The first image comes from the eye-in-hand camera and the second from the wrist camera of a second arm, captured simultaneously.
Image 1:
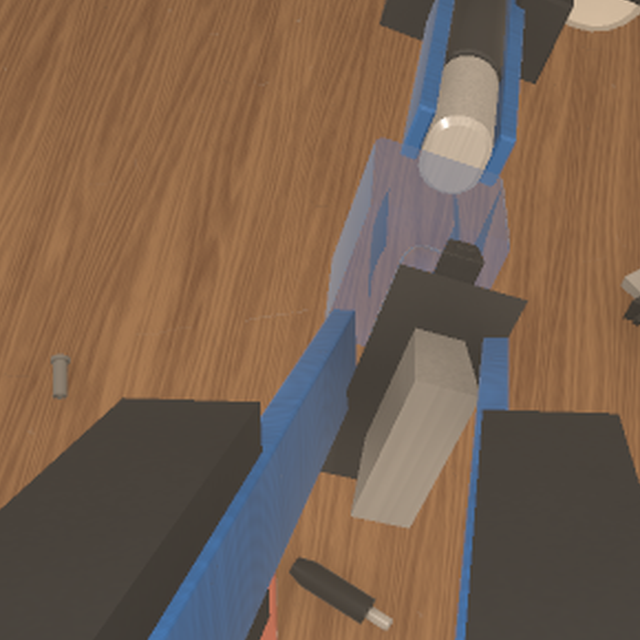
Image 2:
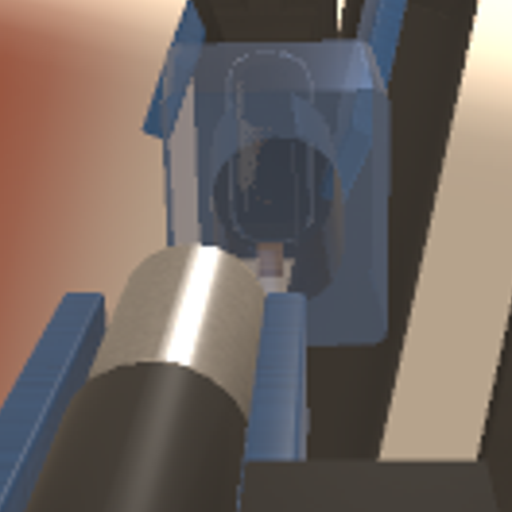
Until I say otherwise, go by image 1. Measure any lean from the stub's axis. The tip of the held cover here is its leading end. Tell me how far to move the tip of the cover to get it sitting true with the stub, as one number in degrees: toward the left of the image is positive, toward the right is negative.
-5.6°
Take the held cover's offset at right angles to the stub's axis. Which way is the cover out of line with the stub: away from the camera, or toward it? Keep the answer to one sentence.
It is out of line toward the camera.
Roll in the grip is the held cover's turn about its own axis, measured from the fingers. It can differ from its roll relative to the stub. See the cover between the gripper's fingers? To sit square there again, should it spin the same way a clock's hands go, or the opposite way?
It should spin the opposite way to a clock's hands, by 21.0°.
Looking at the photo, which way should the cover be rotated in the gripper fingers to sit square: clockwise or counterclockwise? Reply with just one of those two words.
counterclockwise
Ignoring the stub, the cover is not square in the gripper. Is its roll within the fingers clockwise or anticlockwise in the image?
Clockwise
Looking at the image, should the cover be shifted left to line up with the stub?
No
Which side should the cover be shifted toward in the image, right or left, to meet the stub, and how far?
Right, 6 mm
